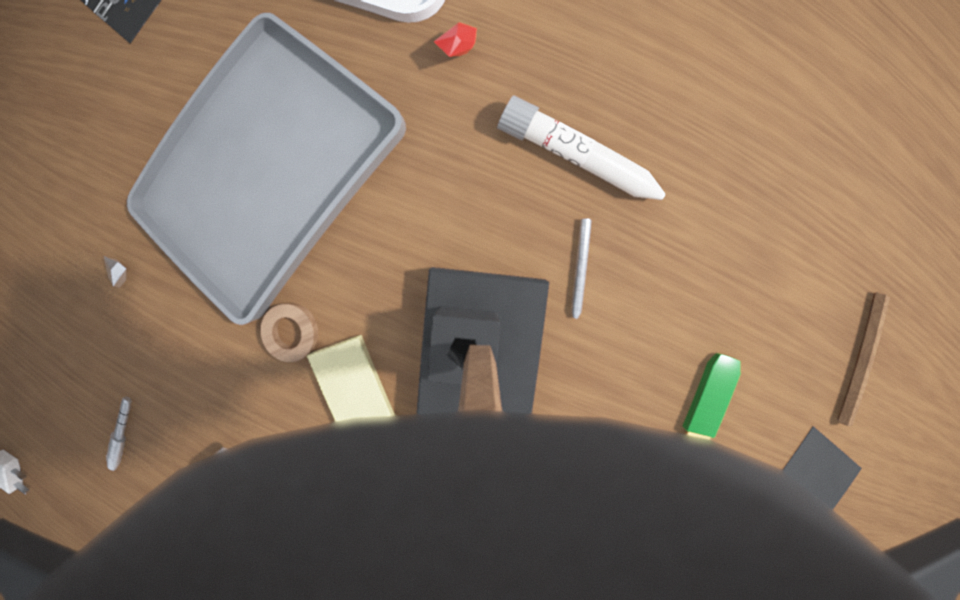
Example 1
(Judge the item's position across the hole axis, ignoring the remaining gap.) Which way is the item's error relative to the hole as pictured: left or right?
Right
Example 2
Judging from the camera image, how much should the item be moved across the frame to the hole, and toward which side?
6.3 mm toward the left
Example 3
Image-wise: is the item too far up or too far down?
Too far up
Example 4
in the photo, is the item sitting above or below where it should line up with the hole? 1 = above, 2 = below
1
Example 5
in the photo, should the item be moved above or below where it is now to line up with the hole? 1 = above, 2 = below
2
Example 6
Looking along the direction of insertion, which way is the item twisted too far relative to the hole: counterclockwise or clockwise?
counterclockwise
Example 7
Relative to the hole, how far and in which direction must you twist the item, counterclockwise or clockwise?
Twist it 6.1° clockwise.
